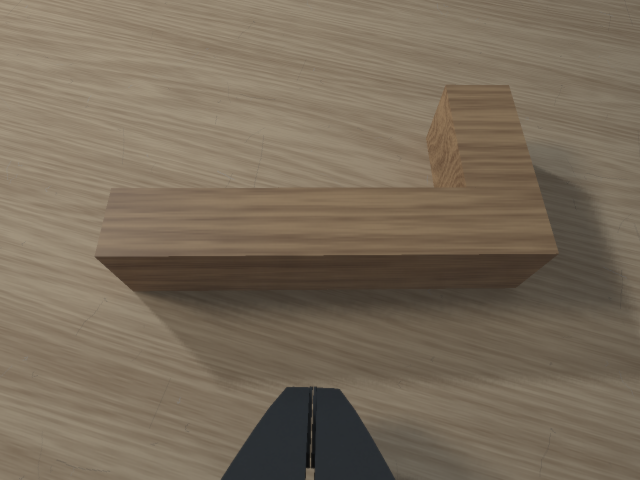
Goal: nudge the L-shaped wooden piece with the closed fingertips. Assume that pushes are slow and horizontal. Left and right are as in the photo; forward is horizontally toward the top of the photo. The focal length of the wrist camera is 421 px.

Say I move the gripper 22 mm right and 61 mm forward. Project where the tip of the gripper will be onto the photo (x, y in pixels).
[377, 210]

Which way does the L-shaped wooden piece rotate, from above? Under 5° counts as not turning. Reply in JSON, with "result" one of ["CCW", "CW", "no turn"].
{"result": "no turn"}
